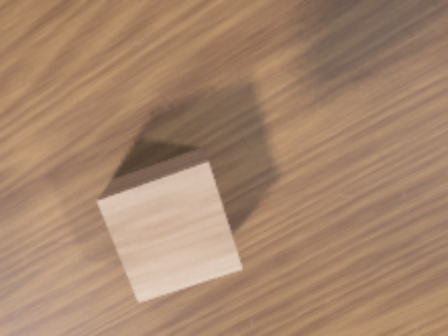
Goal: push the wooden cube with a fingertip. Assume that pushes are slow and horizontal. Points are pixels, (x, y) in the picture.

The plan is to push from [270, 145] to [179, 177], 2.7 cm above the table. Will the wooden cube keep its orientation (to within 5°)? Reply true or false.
false

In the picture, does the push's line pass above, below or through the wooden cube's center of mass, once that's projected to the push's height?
Above it

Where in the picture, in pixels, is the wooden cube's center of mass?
[172, 221]

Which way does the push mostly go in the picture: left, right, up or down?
left
